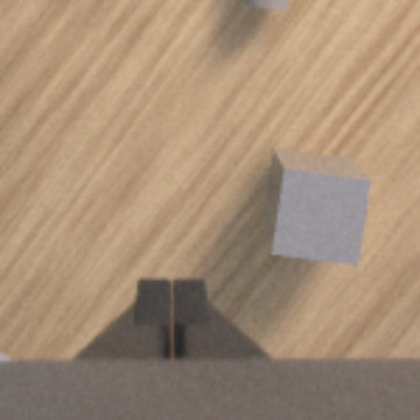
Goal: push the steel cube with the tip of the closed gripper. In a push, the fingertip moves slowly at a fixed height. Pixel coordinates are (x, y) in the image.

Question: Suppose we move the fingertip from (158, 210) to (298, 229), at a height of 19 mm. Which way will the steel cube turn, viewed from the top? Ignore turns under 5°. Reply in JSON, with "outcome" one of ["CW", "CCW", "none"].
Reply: {"outcome": "CCW"}
